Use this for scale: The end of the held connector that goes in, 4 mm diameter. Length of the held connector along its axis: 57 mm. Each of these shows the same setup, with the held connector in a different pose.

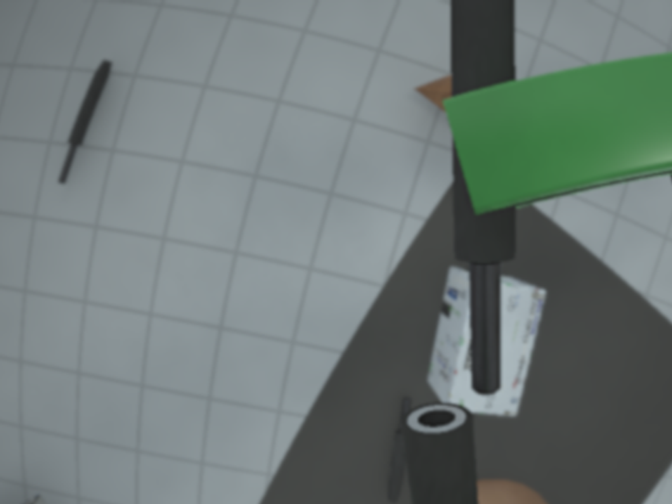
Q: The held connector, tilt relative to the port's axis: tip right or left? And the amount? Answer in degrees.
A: 2° left
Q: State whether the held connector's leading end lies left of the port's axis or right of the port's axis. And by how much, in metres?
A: 0.0065 m right
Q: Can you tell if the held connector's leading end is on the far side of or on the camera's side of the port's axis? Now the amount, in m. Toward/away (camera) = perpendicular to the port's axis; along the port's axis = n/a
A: 0.0065 m to the far side
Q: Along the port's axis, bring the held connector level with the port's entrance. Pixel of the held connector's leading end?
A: x=486, y=392

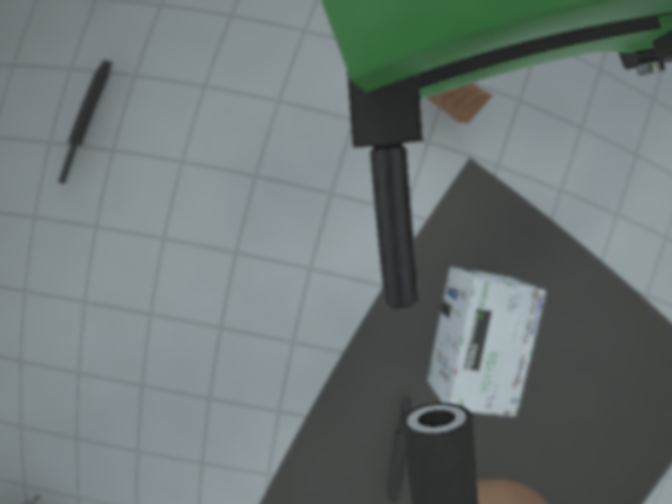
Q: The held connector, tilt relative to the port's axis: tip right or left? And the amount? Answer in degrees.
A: 0°
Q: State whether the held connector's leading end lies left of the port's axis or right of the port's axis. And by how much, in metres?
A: 0.0027 m left
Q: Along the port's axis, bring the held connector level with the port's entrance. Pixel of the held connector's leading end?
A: x=414, y=419

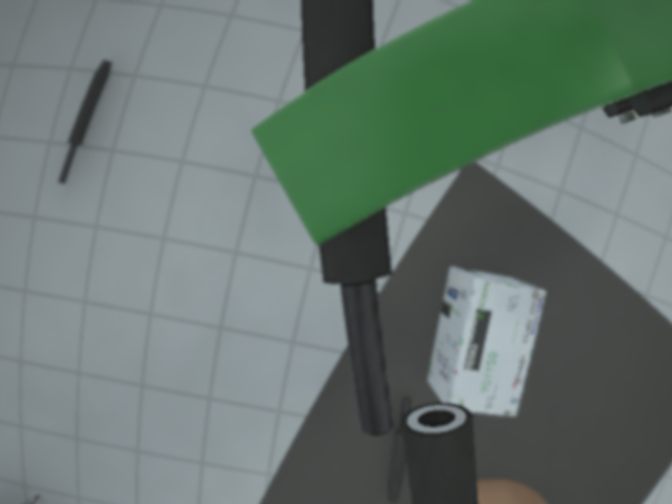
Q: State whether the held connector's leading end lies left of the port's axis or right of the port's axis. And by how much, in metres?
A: 0.0071 m left
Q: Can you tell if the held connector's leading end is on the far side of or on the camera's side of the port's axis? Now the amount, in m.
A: 0.0029 m to the camera's side
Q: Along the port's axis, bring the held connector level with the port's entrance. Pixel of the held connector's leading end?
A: x=378, y=437

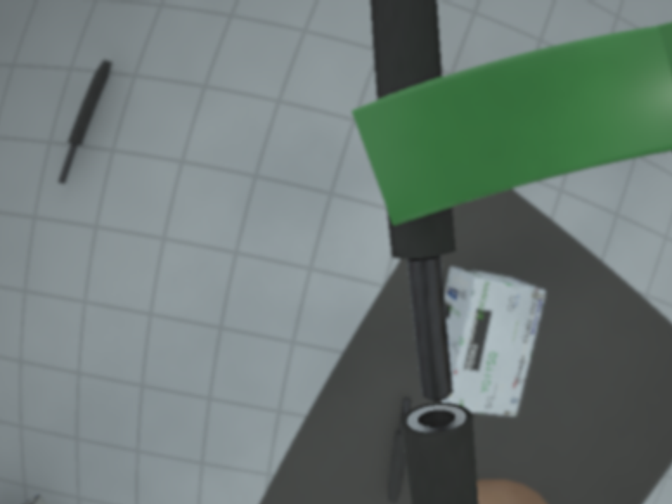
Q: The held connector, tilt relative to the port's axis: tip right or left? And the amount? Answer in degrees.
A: 1° right
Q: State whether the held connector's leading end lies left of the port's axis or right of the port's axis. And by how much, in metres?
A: 0.0004 m right
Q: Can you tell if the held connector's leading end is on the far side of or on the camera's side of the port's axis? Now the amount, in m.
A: 0.0024 m to the far side
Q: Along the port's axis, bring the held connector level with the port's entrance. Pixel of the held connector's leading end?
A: x=439, y=409

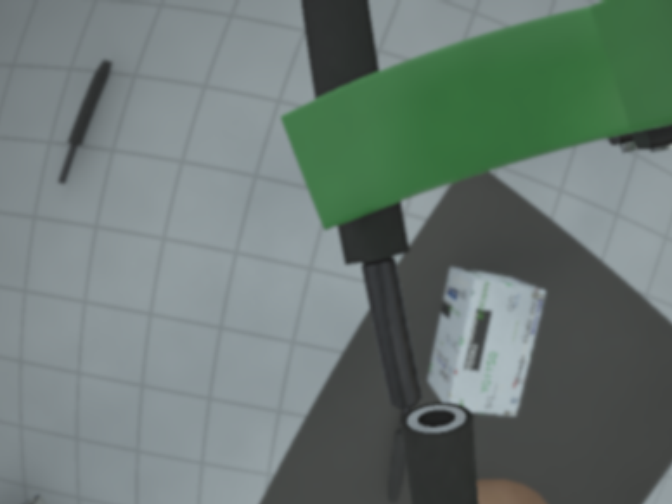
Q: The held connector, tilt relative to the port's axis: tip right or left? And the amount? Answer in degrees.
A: 5° right
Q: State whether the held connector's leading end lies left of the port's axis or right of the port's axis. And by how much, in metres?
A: 0.0034 m left
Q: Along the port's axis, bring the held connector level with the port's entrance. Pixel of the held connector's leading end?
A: x=409, y=420

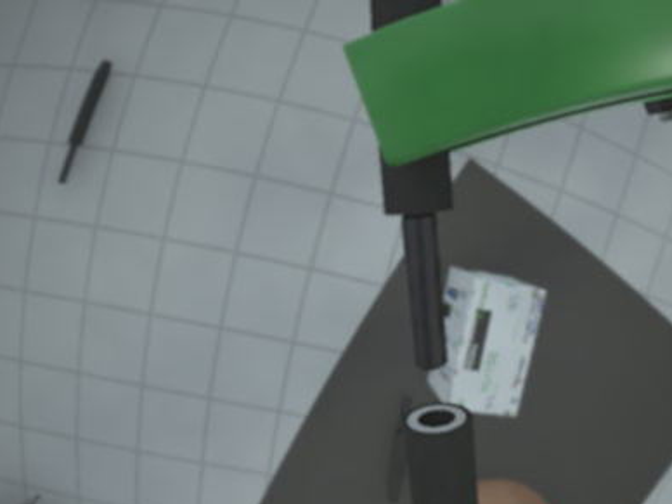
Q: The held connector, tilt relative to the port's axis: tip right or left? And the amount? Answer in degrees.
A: 0°
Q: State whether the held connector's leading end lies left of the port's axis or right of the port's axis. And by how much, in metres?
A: 0.0000 m
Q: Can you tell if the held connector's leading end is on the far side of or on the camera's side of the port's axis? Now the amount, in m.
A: 0.0000 m
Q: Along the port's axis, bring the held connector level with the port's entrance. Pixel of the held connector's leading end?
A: x=436, y=418

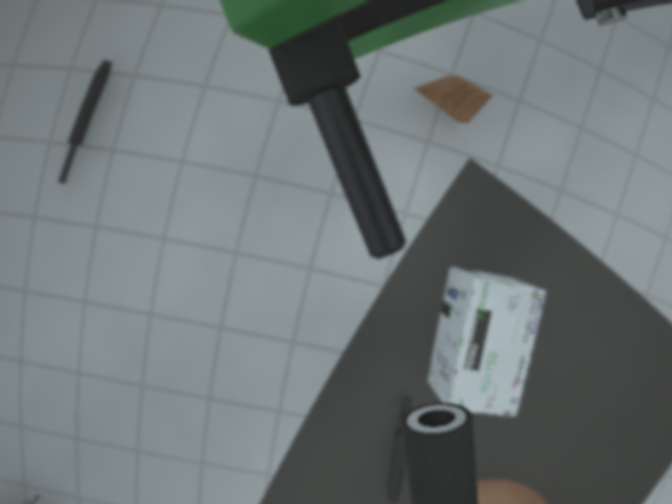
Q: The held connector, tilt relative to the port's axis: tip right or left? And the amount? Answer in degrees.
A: 16° right
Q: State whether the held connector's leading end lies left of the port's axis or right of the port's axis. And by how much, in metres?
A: 0.0032 m left
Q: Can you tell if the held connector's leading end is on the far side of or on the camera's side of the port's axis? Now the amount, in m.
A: 0.0050 m to the camera's side
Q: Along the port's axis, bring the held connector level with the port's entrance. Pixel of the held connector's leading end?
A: x=411, y=441
